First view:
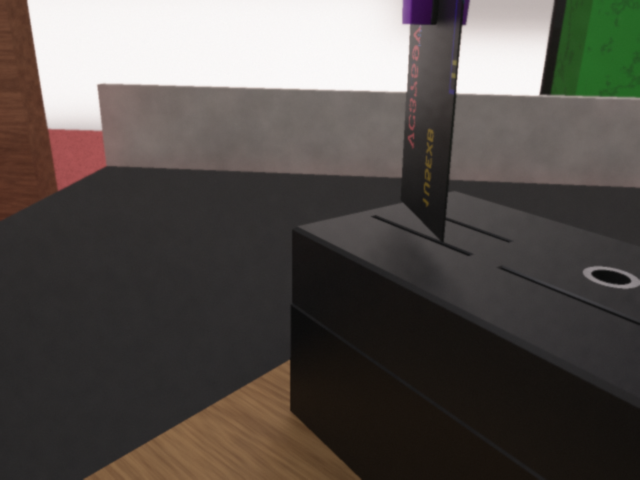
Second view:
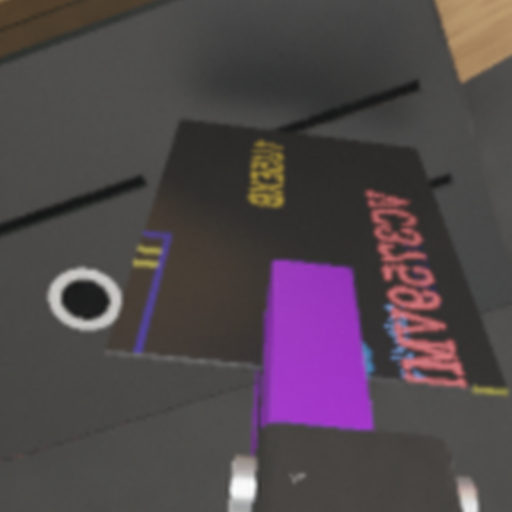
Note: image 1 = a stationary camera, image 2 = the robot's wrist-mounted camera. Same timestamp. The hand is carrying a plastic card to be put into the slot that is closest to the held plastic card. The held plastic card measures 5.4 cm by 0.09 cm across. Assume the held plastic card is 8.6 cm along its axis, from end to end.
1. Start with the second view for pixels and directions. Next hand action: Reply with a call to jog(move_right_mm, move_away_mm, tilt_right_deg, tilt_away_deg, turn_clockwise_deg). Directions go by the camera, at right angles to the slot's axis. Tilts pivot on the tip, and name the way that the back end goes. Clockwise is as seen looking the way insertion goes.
jog(1.6, 0.6, -1, 1, -28)
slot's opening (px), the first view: (417, 233)
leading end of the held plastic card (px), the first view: (419, 219)
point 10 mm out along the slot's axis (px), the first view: (419, 211)
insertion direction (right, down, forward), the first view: [-0.02, 0.93, 0.36]
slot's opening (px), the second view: (306, 125)
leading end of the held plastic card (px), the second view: (299, 134)
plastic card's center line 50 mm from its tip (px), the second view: (304, 242)
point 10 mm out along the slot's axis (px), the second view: (307, 141)
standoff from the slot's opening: 7.1 mm
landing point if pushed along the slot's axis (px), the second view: (299, 123)
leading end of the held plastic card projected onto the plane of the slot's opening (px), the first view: (418, 235)

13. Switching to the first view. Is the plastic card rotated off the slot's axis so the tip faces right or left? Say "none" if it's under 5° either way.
none
